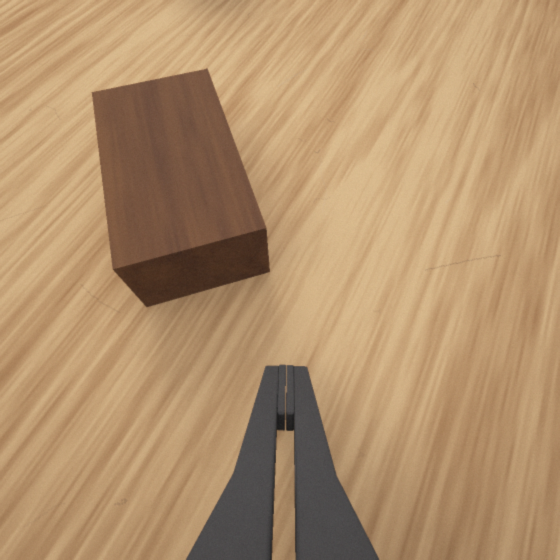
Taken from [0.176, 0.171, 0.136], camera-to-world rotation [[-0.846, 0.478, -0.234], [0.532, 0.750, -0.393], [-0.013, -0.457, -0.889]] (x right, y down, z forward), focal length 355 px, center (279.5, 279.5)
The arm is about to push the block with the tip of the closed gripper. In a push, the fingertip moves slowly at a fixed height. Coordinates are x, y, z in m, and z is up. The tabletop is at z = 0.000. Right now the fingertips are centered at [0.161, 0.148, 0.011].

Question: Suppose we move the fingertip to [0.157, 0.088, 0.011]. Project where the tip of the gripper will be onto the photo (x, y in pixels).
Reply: [216, 246]

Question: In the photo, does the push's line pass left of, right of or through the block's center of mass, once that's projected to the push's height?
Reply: Through it

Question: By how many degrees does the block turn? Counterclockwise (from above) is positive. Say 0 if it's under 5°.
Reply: 0

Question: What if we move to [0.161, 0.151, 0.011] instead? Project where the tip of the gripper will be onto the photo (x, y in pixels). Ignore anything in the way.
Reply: [291, 381]

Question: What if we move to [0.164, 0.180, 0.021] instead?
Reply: [337, 469]

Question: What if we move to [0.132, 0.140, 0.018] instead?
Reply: [341, 307]
